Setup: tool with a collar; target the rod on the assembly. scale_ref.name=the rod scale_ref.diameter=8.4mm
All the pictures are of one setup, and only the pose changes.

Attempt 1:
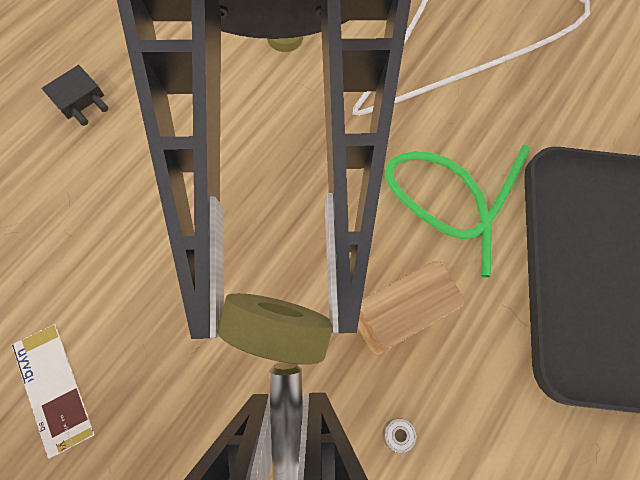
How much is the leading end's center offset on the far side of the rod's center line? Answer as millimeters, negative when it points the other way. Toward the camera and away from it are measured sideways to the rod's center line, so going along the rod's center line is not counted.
+0.5
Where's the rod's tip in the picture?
(285, 365)
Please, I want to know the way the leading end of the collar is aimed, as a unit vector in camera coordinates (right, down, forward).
[-0.26, 0.96, 0.02]

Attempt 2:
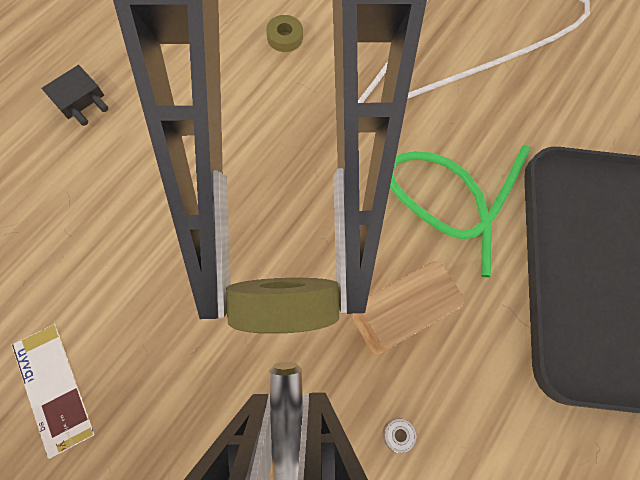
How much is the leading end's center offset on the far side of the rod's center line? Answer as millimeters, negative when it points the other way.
0.0
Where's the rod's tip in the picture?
(285, 365)
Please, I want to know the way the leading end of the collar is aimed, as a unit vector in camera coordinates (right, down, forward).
[0.03, 1.00, 0.05]

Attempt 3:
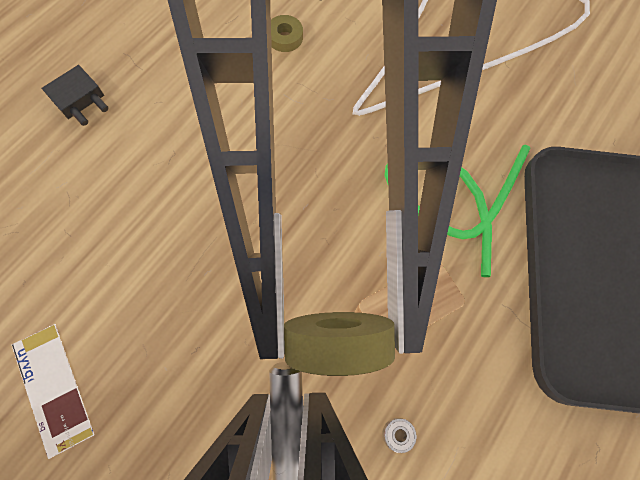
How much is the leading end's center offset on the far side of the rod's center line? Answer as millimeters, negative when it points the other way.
+0.8
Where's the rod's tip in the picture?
(285, 365)
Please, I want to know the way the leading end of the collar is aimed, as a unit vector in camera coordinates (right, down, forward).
[0.03, 1.00, 0.05]

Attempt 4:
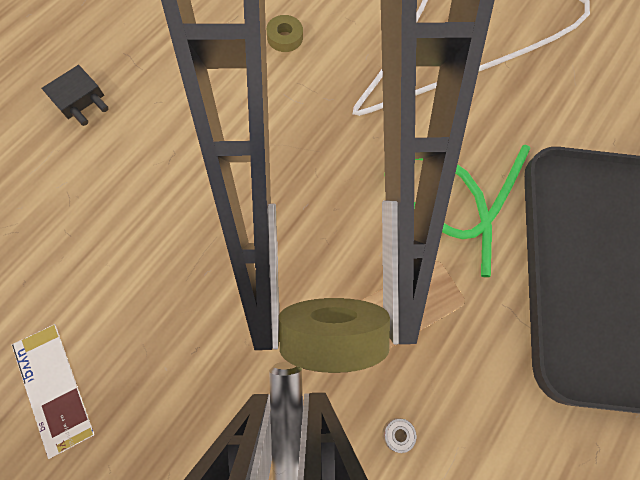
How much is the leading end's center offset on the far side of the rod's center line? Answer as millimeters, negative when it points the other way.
+1.2
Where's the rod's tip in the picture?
(285, 365)
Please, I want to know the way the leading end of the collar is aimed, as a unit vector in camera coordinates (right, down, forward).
[0.01, 0.98, 0.18]

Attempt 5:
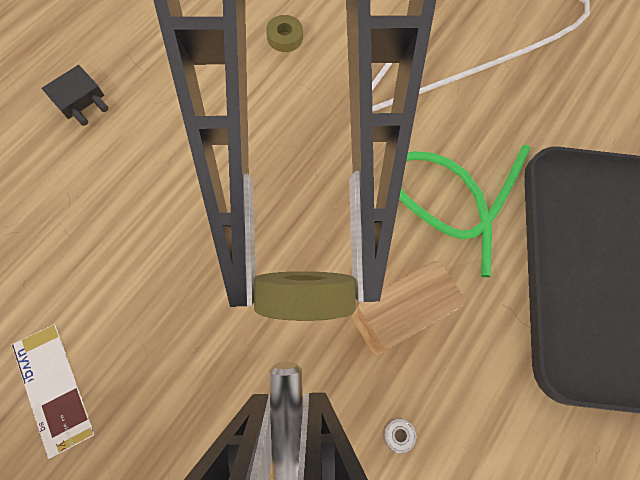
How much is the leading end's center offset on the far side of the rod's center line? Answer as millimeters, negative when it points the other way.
+11.4
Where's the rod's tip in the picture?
(285, 365)
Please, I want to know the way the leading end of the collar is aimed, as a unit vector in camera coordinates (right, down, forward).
[-0.01, 1.00, 0.05]

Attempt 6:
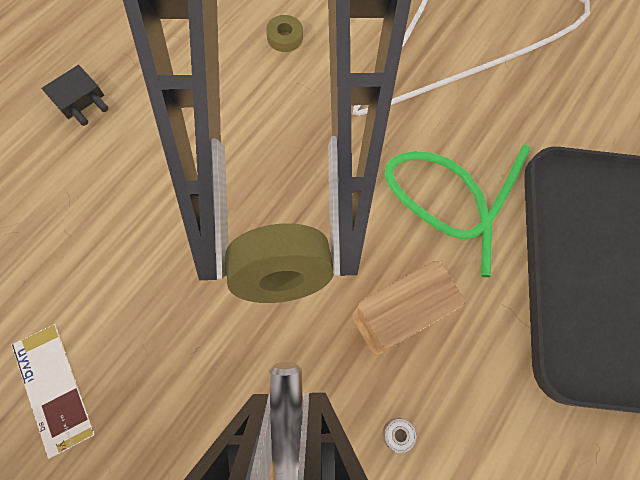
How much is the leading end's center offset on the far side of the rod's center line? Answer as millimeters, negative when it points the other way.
+5.0
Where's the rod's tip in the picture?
(285, 365)
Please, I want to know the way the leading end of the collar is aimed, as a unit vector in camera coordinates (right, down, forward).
[0.16, 0.85, -0.50]

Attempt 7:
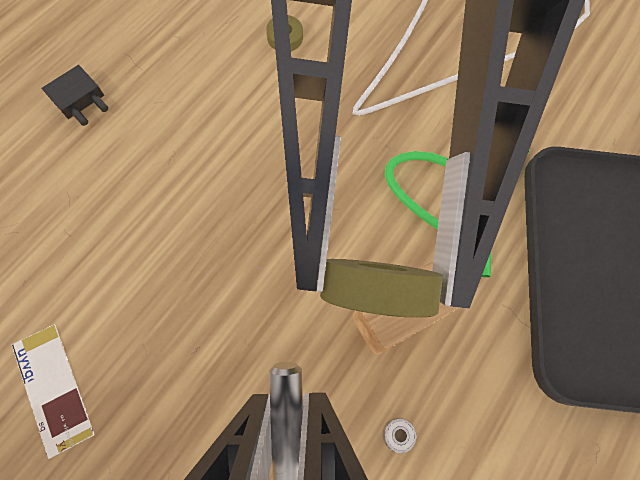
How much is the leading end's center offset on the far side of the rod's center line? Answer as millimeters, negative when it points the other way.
-5.9
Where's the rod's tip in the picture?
(285, 365)
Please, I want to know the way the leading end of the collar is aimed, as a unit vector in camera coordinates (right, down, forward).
[-0.12, 0.99, 0.04]

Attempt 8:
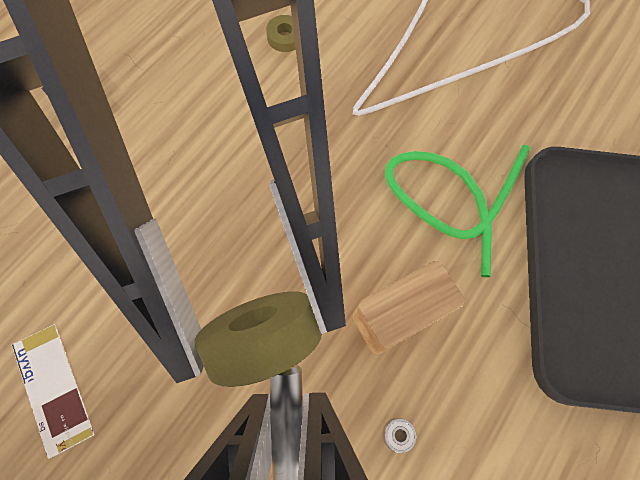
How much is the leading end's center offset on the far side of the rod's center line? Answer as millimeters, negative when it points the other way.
-7.8
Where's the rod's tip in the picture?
(285, 365)
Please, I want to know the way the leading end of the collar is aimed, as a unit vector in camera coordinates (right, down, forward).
[0.31, 0.93, 0.21]
